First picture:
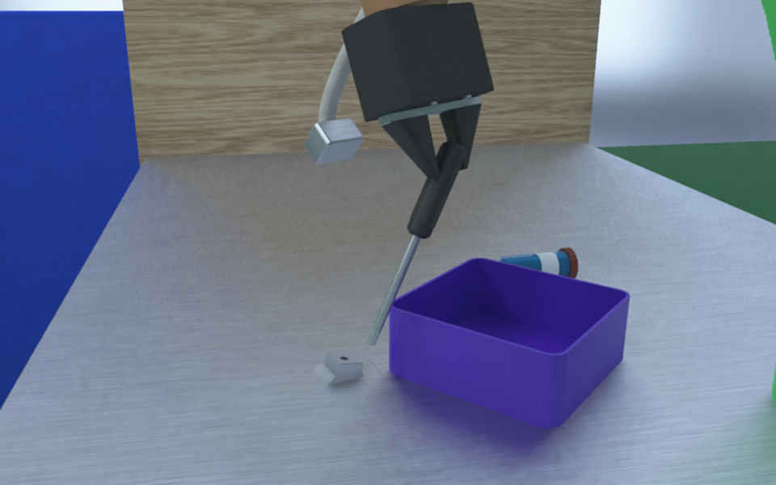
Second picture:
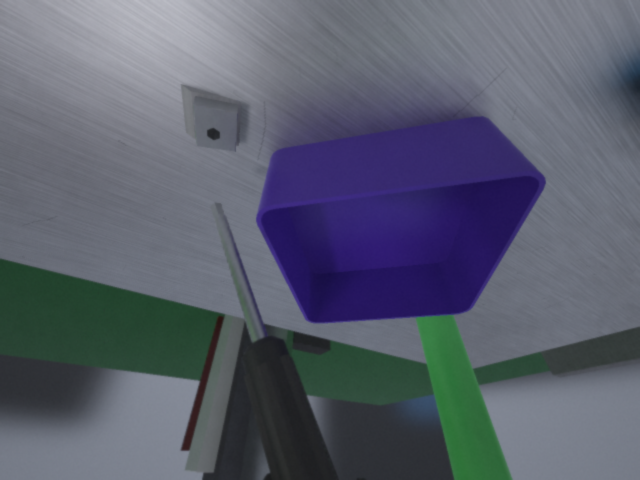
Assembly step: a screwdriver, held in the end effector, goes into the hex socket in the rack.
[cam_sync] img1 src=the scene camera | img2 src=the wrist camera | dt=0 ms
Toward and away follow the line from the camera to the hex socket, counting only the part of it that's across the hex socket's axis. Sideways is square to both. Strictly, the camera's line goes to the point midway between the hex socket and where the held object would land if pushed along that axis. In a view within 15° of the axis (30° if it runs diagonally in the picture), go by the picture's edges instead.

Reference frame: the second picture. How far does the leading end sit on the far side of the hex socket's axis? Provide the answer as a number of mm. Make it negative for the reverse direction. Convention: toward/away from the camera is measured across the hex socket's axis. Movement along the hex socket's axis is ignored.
30.0

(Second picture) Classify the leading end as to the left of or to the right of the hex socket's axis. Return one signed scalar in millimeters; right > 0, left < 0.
4.9

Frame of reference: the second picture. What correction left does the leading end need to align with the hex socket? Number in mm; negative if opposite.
4.9

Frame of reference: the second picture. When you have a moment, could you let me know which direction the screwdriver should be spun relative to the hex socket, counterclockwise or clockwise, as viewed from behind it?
Clockwise

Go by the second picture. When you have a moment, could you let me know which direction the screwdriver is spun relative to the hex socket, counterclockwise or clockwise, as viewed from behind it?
Counterclockwise
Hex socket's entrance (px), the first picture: (344, 358)
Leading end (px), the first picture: (370, 344)
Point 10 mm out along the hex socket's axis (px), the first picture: (346, 346)
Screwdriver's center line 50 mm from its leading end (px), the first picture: (398, 279)
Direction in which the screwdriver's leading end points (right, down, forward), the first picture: [-0.39, 0.92, 0.08]
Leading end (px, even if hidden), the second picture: (216, 206)
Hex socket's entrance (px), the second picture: (213, 134)
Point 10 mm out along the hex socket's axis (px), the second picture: (212, 144)
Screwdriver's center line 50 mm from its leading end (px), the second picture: (239, 276)
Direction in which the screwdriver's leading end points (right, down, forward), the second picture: [-0.43, -0.75, 0.50]
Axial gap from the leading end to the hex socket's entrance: 24.6 mm
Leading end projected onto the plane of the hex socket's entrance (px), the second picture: (218, 179)
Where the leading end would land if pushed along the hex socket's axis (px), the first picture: (364, 375)

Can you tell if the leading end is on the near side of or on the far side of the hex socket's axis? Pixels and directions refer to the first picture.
Near side

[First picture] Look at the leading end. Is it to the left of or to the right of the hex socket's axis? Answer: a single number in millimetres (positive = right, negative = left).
16.8

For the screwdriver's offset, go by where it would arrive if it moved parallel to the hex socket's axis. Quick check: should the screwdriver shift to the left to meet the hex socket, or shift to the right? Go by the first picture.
It should shift to the left.
